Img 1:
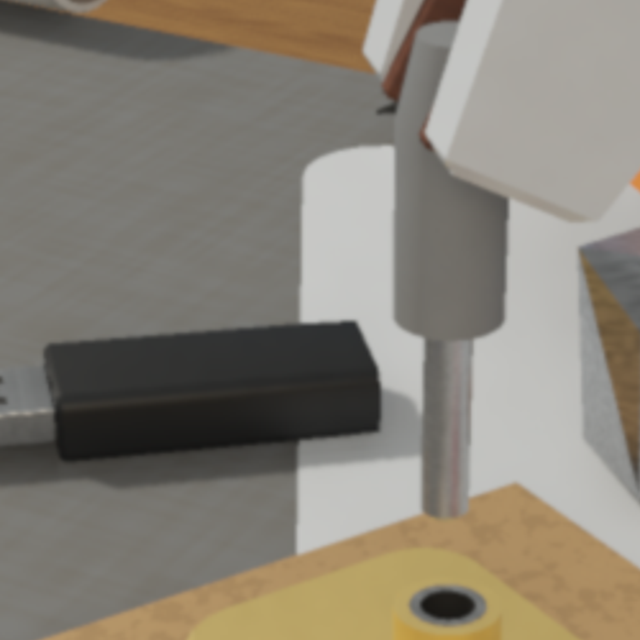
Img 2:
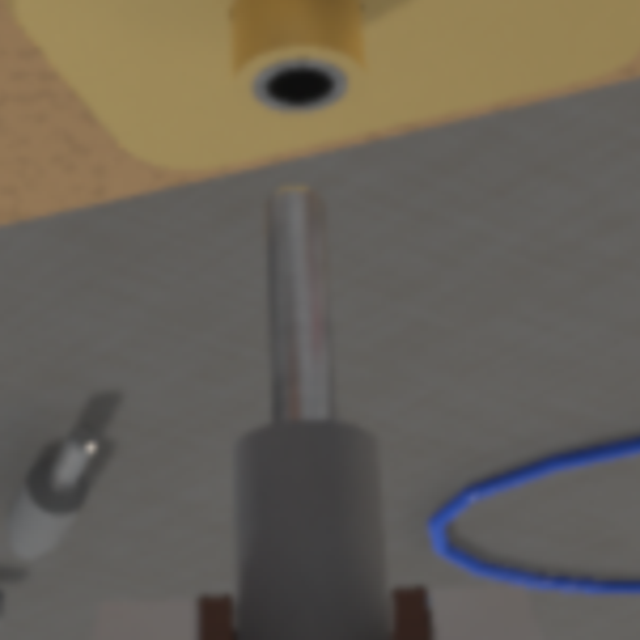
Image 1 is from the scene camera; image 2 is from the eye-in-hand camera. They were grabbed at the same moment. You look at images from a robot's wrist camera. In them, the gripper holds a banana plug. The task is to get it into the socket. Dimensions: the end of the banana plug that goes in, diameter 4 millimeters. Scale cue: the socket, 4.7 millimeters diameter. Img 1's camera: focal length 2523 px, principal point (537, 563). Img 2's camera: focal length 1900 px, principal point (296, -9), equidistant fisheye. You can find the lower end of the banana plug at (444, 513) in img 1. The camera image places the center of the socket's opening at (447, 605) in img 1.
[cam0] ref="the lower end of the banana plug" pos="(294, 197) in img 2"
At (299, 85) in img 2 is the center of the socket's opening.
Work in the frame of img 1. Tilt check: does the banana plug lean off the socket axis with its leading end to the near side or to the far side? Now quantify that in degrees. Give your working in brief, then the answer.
Leading end at (444, 513)
30 mm back along its center line: (452, 174)
If it were straight, that would be at (452, 176)
The difference has a component of 1.4 px to the far side
At about 5.07 px/mm, that's 1.4 / 5.07 = 0.3 mm
Its back end leans asin(0.3 / 30) = 1° that way, so its leading end points to the near side
=> Near side, 1 degree

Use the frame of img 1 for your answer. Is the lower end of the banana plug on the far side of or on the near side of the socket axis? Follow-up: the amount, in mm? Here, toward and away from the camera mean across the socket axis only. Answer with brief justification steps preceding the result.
Img 1: leading end at (444, 513), socket at (447, 605)
Img 2: leading end at (294, 197), socket at (299, 85)
Let g be the gap along the axis, d the offset away from img 1's camera, and s the offset to the right in img 1
s ≈ -0.5 mm
In img 1 it looks 7.7 mm out along the axis: 0.84 g + 0.54 d = 7.7
In img 2 it looks -0.8 mm across the axis (right is positive): -0.95 d + 0.3 s = -0.8
Solving: g = 8.7 mm, d = 0.7 mm
=> Far side, 0.7 mm

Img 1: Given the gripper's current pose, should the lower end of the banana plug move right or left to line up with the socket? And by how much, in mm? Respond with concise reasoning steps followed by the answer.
Leading end at (444, 513), socket at (447, 605)
Gap along the axis ≈ 8.7 mm
Pushed straight in, it lands at (442, 601)
Its miss has a component of 5.6 px left
Scale that way ≈ 11.81 px/mm
Offset = 5.6 / 11.81 = 0.5 mm
=> Right, 0.5 mm

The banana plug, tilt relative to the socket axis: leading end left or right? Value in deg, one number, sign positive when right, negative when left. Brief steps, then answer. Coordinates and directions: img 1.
Leading end at (444, 513)
30 mm back along its center line: (452, 174)
If it were straight, that would be at (452, 176)
The difference has a component of 0.0 px left
At about 13.01 px/mm, that's 0.0 / 13.01 = 0.0 mm
Its back end leans asin(0.0 / 30) = 0° that way
=> 0
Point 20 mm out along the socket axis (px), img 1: (453, 395)
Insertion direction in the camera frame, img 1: [-0.04, 0.85, 0.52]
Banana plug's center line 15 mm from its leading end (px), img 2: (303, 404)
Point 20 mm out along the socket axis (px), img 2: (315, 349)
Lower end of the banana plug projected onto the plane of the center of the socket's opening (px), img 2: (288, 88)

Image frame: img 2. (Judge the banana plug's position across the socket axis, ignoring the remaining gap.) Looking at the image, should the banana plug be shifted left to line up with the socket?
No

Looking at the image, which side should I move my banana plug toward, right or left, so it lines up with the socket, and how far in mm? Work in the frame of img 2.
Right, 0.8 mm
